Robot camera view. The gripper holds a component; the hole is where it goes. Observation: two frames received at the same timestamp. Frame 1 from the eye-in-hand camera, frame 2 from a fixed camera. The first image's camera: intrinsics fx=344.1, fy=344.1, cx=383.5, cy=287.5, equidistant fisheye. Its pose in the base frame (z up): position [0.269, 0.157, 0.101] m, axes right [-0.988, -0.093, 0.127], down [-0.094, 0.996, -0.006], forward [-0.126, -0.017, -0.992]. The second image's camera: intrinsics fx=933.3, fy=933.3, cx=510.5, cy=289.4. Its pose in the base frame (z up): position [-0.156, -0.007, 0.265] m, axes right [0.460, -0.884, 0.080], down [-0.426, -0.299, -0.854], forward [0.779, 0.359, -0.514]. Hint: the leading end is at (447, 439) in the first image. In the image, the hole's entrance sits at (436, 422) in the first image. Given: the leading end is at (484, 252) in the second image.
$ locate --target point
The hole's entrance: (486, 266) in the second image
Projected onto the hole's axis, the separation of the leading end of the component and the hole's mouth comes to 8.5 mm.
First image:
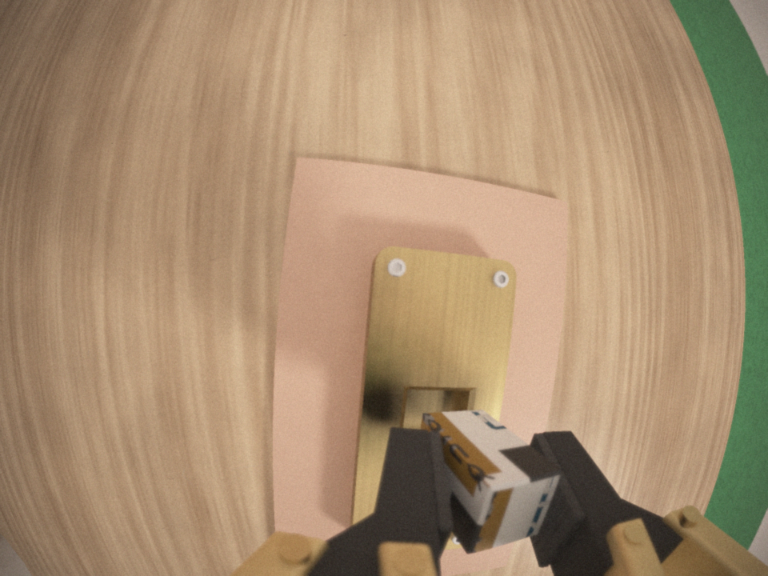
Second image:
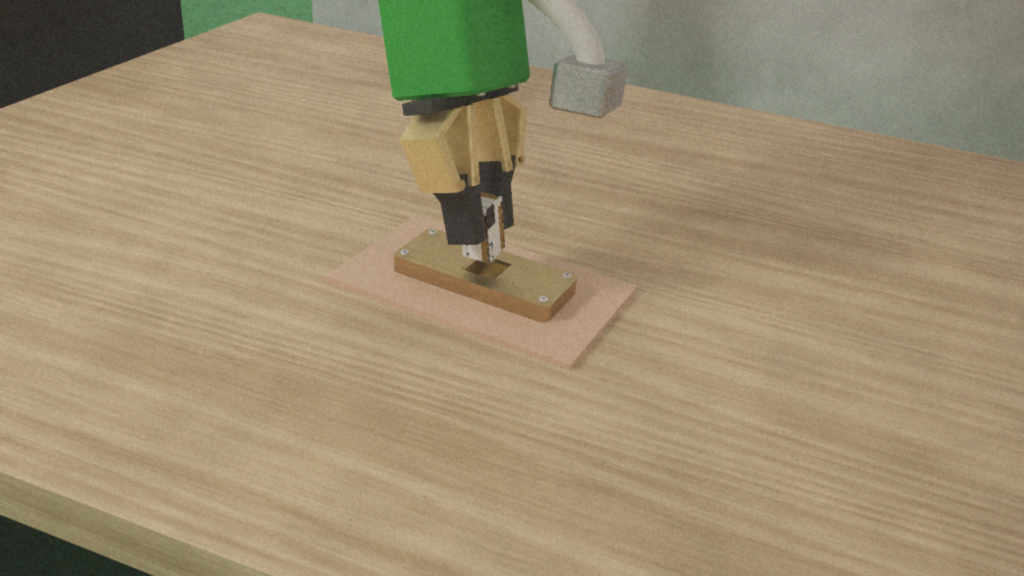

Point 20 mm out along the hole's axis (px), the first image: (460, 453)
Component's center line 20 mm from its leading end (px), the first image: (485, 481)
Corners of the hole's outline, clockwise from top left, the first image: (408, 390), (471, 392), (462, 450), (401, 451)
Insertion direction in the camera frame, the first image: [-0.13, 0.01, 0.99]
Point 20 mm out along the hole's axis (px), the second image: (488, 234)
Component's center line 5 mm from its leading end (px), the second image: (483, 244)
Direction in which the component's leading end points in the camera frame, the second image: [0.05, 0.81, 0.59]
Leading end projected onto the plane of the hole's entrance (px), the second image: (483, 266)
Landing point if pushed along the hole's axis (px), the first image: (438, 427)
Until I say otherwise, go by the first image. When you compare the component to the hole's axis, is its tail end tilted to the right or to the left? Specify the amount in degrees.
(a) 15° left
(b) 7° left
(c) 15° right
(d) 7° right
d
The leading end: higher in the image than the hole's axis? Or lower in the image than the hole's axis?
Lower
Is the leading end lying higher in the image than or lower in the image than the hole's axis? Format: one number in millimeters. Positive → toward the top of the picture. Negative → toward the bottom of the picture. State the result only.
-1.6
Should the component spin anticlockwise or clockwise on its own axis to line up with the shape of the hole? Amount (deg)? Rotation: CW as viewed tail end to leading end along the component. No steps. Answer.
0°
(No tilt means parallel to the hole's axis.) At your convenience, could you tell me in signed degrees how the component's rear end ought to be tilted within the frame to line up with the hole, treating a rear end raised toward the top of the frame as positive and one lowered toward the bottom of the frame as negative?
+5°
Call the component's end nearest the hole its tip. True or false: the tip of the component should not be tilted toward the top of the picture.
True
